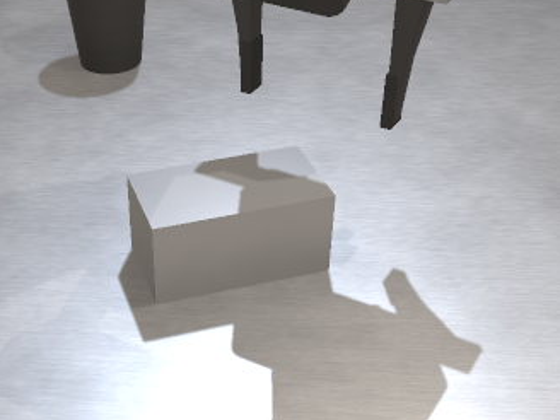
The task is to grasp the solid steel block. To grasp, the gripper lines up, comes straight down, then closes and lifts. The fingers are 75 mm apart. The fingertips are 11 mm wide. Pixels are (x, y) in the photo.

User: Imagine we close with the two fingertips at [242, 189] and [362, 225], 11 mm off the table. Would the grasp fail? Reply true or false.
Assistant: true
